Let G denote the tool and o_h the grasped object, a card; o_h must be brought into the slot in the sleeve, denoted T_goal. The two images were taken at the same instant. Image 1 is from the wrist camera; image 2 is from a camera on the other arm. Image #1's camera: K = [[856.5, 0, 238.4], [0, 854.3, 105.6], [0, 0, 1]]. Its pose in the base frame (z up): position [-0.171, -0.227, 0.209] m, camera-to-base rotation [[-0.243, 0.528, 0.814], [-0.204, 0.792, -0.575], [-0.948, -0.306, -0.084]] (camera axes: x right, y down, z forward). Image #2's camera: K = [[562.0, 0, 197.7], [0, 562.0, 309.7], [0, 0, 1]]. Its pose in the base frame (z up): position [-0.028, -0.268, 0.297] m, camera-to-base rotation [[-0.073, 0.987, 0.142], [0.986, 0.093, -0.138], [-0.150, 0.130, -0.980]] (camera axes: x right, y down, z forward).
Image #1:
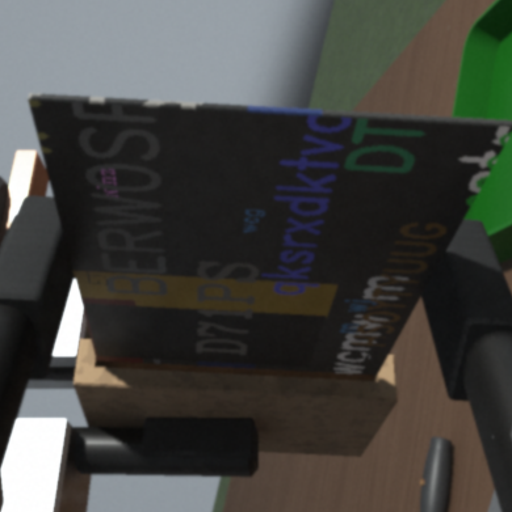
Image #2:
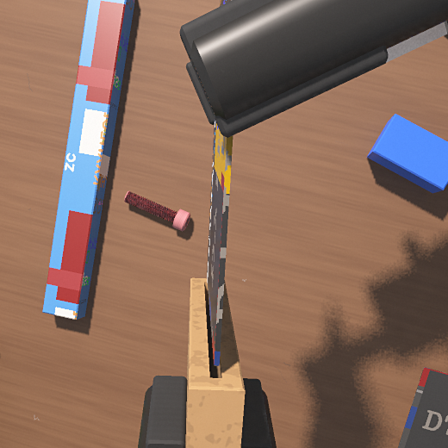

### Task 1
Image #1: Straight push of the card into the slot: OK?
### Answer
Yes. It's lined up and straight, so slide it straight in.
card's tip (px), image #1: (237, 365)
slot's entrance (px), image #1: (237, 369)
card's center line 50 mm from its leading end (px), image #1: (253, 251)
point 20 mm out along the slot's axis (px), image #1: (242, 331)
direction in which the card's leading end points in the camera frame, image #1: [-0.05, 0.58, 0.81]
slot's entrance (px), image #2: (211, 319)
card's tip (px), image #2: (211, 311)
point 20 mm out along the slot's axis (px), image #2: (216, 226)
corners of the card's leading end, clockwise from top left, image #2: (206, 277), (210, 277), (218, 363), (213, 362)
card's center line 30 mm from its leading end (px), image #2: (219, 165)
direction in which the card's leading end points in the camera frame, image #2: [-0.04, 0.94, 0.34]
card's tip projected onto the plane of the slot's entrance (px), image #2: (211, 319)
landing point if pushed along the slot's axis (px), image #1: (237, 369)
